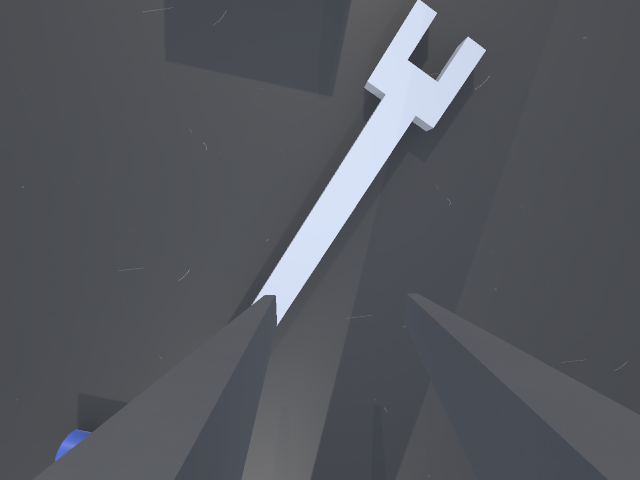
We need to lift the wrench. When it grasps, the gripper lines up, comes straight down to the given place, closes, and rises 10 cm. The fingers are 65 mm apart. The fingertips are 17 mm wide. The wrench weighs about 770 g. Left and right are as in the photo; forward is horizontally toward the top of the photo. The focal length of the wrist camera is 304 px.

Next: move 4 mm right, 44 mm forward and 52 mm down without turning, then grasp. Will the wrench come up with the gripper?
No
